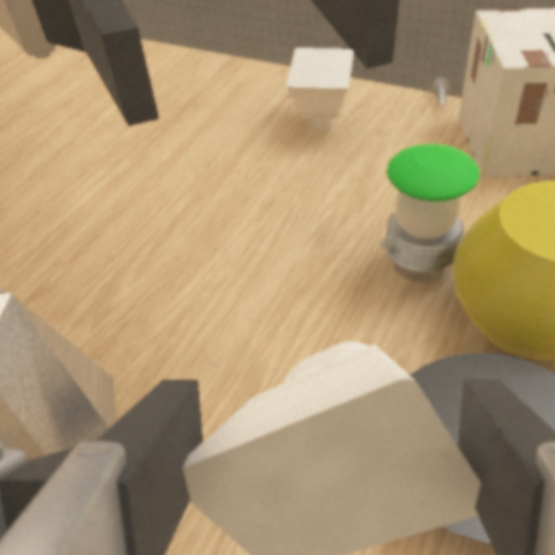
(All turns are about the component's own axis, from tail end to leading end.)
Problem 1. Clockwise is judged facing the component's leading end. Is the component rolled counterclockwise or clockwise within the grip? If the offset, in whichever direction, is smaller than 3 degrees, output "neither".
Clockwise
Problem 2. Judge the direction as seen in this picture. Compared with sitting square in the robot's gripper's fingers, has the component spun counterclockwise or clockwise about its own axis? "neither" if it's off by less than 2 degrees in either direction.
Counterclockwise
